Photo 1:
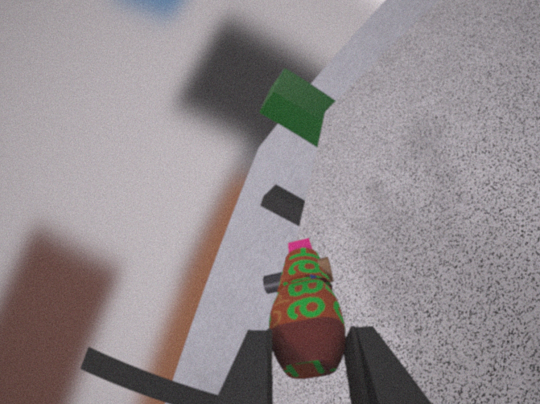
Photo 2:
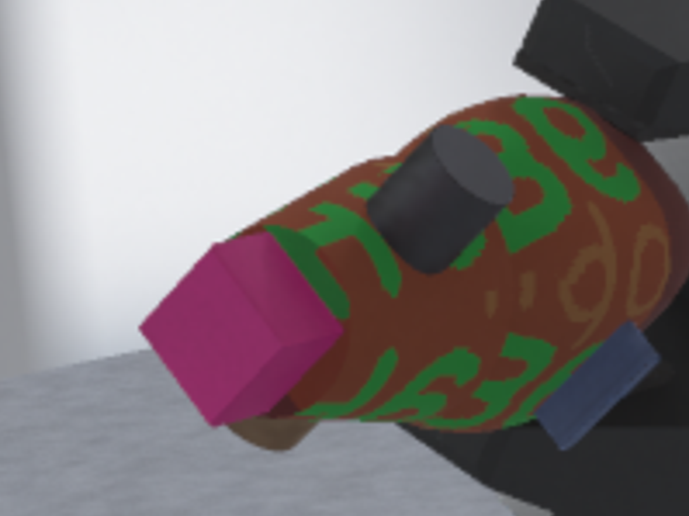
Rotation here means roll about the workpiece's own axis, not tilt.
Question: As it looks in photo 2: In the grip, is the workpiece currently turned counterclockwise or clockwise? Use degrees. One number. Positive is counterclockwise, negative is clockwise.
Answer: -19.9

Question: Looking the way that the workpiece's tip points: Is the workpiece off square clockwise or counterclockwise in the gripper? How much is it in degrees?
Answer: 19.9 deg counterclockwise

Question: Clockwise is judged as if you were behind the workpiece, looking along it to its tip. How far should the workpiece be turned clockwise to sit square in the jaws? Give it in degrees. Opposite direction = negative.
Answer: +19.9
